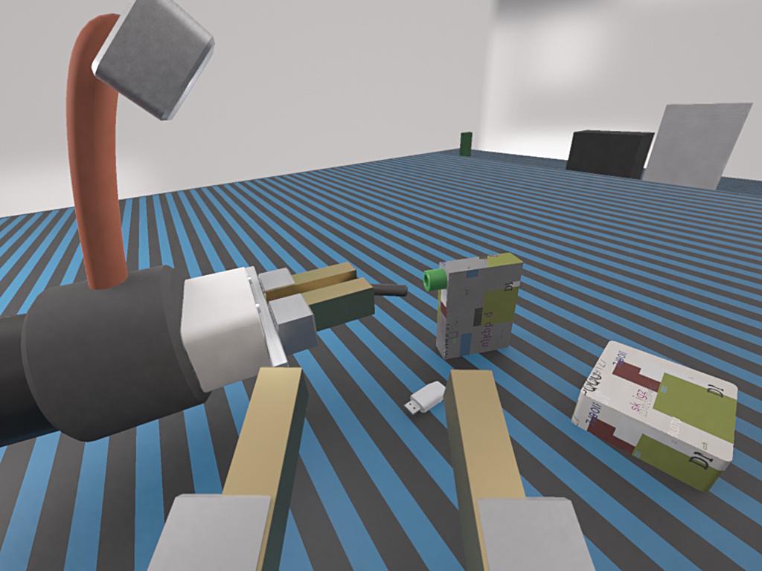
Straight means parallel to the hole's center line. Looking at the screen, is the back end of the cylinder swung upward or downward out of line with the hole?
upward

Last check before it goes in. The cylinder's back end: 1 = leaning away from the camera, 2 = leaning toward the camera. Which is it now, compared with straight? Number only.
1

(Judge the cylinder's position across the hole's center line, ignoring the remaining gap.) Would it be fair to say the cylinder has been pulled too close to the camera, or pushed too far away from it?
pulled

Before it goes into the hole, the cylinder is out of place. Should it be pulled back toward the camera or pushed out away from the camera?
Pushed out

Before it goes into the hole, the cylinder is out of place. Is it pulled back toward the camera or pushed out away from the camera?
Pulled back

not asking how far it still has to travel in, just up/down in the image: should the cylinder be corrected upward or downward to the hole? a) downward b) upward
b
